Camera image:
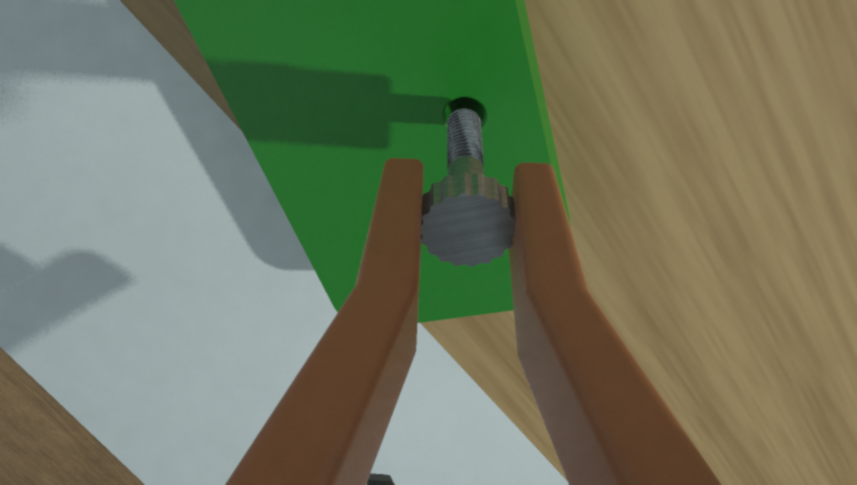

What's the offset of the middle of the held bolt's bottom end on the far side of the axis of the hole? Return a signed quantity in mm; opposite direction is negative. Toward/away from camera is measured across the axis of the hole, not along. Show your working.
Leading end at [463, 122], hole at [464, 115]
Gap along the axis ≈ 3.1 mm
Pushed straight in, it lands at [464, 112]
Its miss has a component of 3.2 px toward the camera
Scale that way ≈ 4.8 px/mm
Offset = 3.2 / 4.8 = 0.7 mm
Final answer: -0.7
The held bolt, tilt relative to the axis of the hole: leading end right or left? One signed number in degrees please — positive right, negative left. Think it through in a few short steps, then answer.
Leading end at [463, 122]
20 mm back along its center line: [466, 194]
If it were straight, that would be at [458, 194]
The difference has a component of 8.3 px right
At about 6.46 px/mm, that's 8.3 / 6.46 = 1.3 mm
Its back end leans asin(1.3 / 20) = 4° that way, so its leading end points left
Final answer: -4
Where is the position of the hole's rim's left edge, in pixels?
[444, 114]
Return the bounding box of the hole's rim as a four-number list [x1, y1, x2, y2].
[444, 98, 484, 132]
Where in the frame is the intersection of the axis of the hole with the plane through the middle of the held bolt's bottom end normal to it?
[463, 125]
